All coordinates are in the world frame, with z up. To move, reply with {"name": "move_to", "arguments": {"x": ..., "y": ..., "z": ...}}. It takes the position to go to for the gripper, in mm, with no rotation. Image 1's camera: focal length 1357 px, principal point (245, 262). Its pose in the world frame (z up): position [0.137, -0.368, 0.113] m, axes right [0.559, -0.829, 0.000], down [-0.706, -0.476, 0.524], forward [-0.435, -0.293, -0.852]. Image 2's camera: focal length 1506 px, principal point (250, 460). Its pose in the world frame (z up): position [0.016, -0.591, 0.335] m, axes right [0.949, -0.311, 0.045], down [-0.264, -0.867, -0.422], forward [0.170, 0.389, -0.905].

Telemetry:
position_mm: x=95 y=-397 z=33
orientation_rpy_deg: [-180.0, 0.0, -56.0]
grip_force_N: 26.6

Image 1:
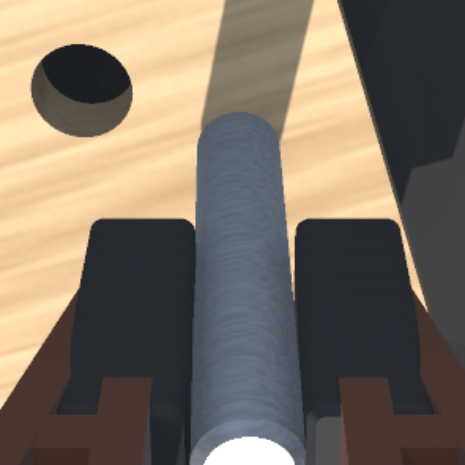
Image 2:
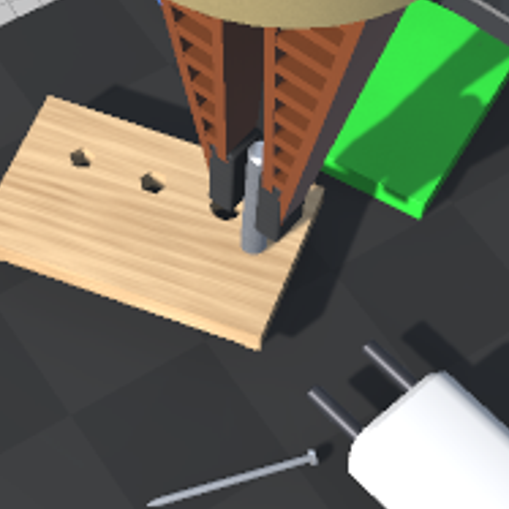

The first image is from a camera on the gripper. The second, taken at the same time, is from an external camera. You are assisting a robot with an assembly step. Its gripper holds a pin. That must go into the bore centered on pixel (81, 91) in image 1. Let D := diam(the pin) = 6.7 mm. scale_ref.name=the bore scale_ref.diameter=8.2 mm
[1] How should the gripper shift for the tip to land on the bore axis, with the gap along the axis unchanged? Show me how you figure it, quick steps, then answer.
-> Now at x=95 y=-397 z=33
Move by x=-3 y=13 z=0
x: 95 - 3 = 92
y: -397 + 13 = -384
z: 33 + 0 = 33
Answer: {"name": "move_to", "arguments": {"x": 92, "y": -384, "z": 33}}
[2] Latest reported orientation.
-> [-180.0, 0.0, -56.0]
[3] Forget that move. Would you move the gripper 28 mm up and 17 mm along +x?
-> {"name": "move_to", "arguments": {"x": 112, "y": -397, "z": 61}}
